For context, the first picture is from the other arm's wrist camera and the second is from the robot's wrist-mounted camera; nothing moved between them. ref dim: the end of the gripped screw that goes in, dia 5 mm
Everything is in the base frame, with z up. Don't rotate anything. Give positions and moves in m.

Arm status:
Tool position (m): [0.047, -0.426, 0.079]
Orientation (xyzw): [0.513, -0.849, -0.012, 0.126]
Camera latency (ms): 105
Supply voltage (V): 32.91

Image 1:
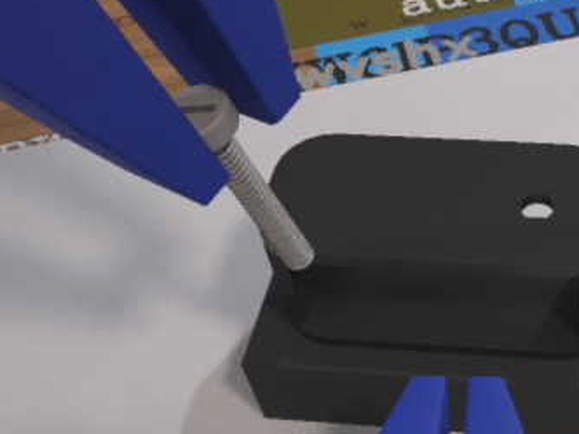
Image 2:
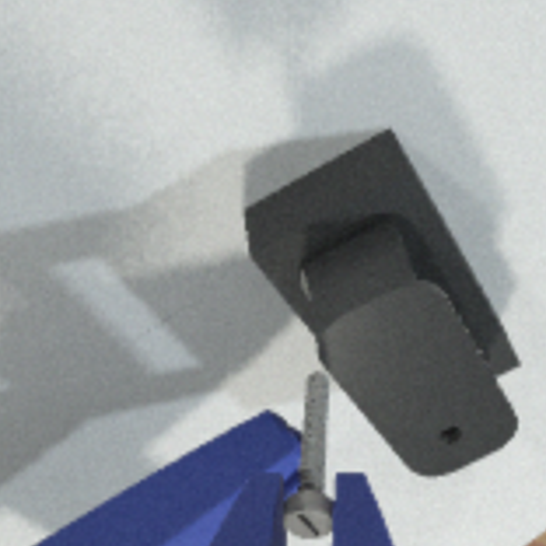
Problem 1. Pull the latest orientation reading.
[0.513, -0.849, -0.012, 0.126]
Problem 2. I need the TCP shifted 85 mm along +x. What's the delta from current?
[0.085, 0.000, 0.000]
